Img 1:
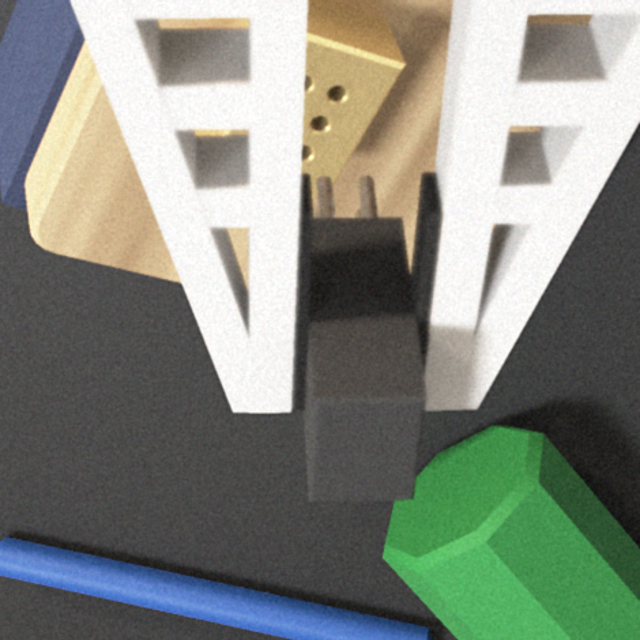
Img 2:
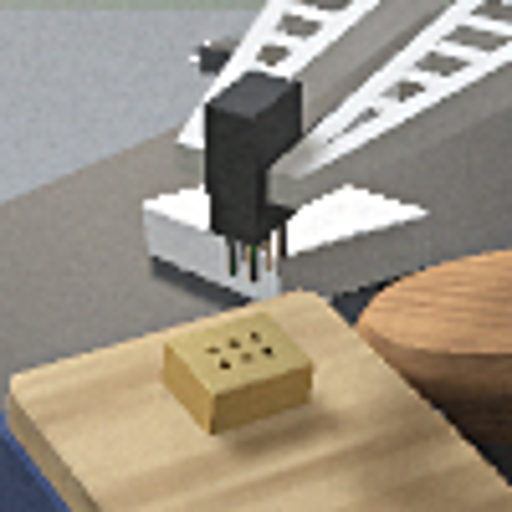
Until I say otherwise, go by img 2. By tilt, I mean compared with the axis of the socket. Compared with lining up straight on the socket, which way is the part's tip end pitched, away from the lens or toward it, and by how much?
Toward the lens, 3°
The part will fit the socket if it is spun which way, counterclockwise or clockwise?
clockwise
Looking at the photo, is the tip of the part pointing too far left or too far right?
It's pointing too far right.
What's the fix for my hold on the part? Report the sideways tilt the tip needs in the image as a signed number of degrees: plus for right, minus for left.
-8°
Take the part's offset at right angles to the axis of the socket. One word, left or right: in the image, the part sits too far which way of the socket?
right
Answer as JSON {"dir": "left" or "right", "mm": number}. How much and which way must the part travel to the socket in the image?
{"dir": "left", "mm": 1}
